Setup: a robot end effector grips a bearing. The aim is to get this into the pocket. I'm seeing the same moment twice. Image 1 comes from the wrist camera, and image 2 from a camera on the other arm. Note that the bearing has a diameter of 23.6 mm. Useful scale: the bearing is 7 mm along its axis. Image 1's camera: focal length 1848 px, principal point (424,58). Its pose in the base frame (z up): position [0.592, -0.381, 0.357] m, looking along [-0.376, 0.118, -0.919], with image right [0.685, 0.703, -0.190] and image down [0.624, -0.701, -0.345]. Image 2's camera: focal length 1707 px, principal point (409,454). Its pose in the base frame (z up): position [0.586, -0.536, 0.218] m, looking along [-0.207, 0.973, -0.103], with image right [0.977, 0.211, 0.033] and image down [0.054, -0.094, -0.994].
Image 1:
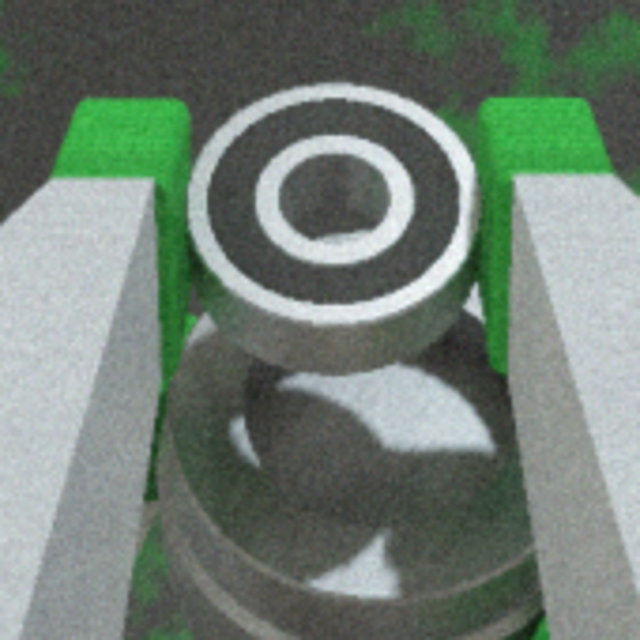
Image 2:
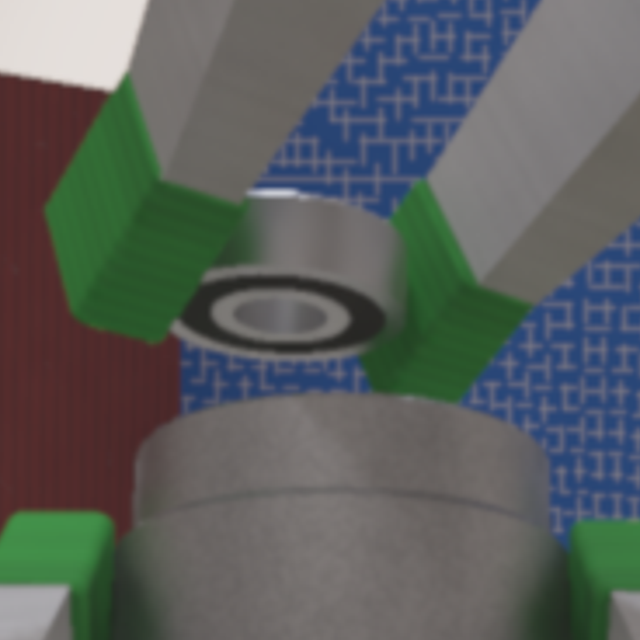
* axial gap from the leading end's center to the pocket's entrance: 15.3 mm
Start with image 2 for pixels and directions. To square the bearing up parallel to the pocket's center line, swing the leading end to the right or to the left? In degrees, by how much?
right, 1°
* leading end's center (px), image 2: (280,316)
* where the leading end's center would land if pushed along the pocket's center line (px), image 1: (335,353)
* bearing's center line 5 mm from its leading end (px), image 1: (334,214)
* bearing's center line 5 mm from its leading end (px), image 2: (283,268)
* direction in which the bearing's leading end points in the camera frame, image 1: [-0.04, 0.65, 0.76]
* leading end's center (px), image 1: (334,249)
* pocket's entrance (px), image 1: (383,400)
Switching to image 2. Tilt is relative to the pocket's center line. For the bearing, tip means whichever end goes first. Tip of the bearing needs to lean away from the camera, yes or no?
No
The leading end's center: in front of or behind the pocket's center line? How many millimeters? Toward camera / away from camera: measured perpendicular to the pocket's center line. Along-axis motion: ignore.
behind, 1.6 mm
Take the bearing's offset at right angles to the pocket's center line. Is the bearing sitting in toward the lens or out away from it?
out
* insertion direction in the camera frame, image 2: [0.00, 0.94, -0.33]
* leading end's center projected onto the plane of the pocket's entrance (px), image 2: (276,469)
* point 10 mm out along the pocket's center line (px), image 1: (385,334)
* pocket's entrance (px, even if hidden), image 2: (343,465)
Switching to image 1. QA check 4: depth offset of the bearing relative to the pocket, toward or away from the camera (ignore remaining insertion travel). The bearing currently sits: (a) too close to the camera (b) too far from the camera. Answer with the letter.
b
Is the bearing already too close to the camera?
No
